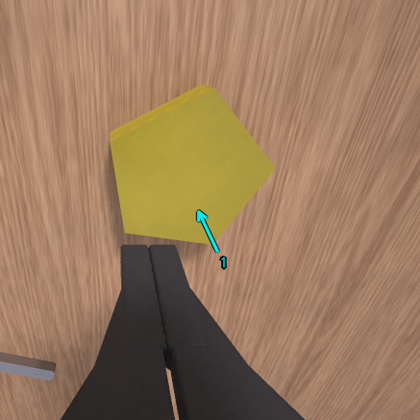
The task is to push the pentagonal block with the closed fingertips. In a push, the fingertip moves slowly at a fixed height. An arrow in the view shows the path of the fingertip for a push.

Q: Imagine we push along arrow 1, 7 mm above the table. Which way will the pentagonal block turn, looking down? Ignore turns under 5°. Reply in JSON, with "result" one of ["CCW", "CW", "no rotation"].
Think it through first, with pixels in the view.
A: The push goes from (217, 250) to (198, 211).
In the view, it goes mostly up.
The center of mass is at (182, 173).
The push's line passes through the center of mass.
Pushing up, through the center of mass, slides it with almost no turn.
Answer: {"result": "no rotation"}
